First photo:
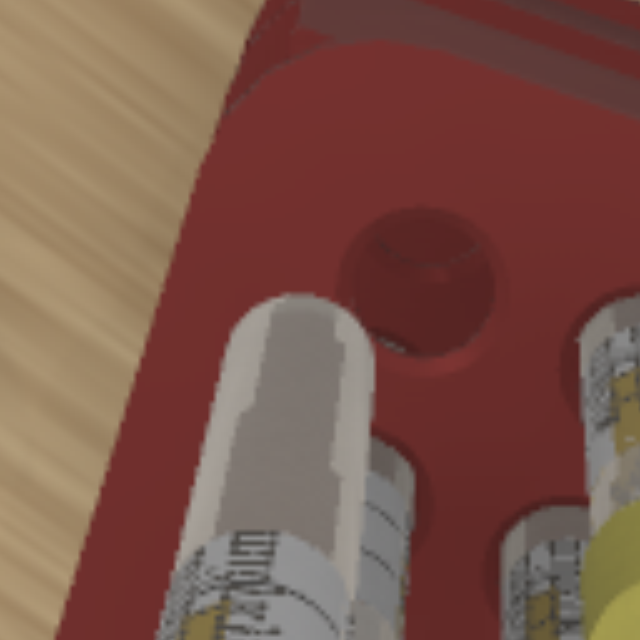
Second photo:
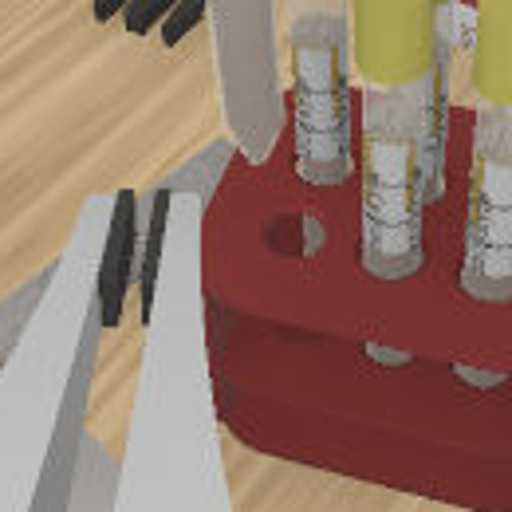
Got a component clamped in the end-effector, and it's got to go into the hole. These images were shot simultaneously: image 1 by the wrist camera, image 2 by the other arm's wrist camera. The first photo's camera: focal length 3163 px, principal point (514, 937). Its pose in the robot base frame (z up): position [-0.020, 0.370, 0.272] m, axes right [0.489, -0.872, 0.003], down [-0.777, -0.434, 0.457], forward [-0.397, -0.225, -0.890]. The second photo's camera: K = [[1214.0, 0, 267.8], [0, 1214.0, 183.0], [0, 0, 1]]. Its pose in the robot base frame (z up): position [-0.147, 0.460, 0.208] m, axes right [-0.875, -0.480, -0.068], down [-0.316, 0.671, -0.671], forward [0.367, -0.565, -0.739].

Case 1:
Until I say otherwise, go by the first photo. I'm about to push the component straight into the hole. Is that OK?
Not yet. Shift the component 7.5 mm right and 3.5 mm away from the camera. Then push it straight in.
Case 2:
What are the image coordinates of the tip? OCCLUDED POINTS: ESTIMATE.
(306, 329)
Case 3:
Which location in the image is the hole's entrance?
(422, 292)
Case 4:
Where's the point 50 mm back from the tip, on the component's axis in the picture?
(260, 610)
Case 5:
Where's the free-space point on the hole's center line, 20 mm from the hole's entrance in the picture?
(415, 374)
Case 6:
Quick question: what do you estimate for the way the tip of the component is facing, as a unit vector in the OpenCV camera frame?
[-0.01, -0.46, 0.89]
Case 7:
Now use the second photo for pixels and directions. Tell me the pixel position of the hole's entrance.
(295, 230)
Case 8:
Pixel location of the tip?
(258, 160)
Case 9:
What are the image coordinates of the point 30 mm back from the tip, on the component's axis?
(241, 6)
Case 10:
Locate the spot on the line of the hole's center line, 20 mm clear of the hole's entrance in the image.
(289, 150)
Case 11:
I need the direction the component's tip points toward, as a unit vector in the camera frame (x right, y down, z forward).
[0.07, 0.68, 0.73]
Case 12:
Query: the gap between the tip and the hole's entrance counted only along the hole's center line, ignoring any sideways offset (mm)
25.4 mm
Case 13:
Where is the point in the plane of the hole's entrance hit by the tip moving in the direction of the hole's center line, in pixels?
(269, 263)
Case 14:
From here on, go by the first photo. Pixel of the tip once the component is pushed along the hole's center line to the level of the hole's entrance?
(326, 229)
